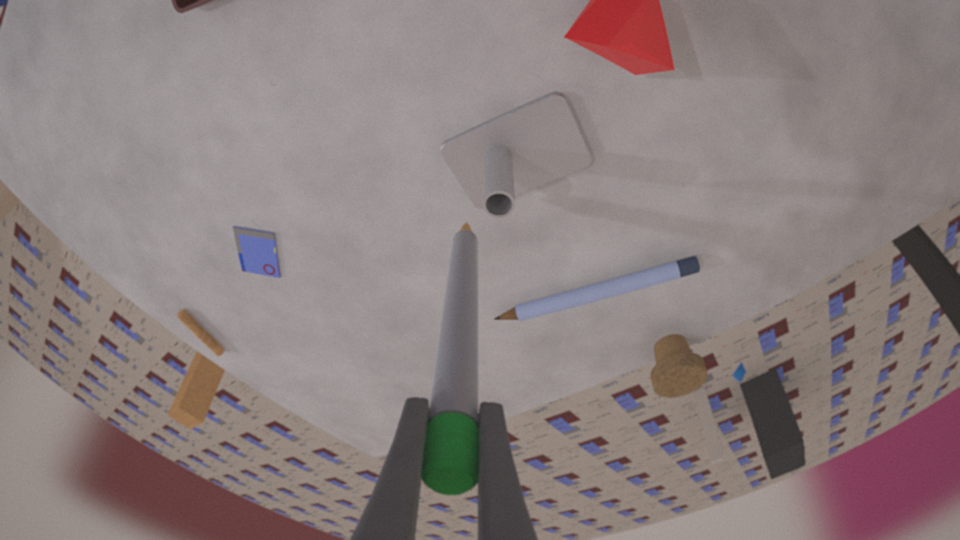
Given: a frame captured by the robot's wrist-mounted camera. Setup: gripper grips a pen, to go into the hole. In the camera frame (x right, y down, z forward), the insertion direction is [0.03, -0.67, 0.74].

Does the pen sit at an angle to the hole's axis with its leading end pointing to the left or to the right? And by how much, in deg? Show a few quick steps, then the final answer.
Leading end at (466, 221)
50 mm back along its center line: (463, 269)
If it were straight, that would be at (459, 302)
The difference has a component of 3.4 px to the right
At about 2.82 px/mm, that's 3.4 / 2.82 = 1.2 mm
Its rear end leans asin(1.2 / 50) = 1° that way, so its leading end points to the left
Final answer: left, 1°

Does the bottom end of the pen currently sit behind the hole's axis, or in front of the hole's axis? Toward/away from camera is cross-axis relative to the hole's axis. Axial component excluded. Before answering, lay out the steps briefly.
Leading end at (466, 221), hole at (498, 204)
Gap along the axis ≈ 7.4 mm
Pushed straight in, it lands at (467, 212)
Its miss has a component of 9.0 px away from the viewer
Scale that way ≈ 1.8 px/mm
Offset = 9.0 / 1.8 = 5.0 mm
Final answer: behind

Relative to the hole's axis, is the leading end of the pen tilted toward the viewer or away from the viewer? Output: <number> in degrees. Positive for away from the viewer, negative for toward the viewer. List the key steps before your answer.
If it were straight, the pen would be seen about 36° from end-on
It's seen about 19° from end-on
Its rear end leans 36 - 19 = 17° toward the viewer, so its leading end points away from the viewer
Final answer: 17

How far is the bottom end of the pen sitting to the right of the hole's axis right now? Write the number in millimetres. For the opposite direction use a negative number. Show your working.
Leading end at (466, 221), hole at (498, 204)
Gap along the axis ≈ 7.4 mm
Pushed straight in, it lands at (467, 212)
Its miss has a component of 31.1 px to the left
Scale that way ≈ 2.19 px/mm
Offset = 31.1 / 2.19 = 14.2 mm
Final answer: -14.2

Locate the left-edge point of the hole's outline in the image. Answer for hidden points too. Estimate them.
(485, 204)

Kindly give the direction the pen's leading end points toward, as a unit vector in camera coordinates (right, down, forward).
[0.00, -0.42, 0.91]

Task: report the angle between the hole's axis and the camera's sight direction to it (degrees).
34°

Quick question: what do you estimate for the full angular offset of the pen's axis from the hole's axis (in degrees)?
17°
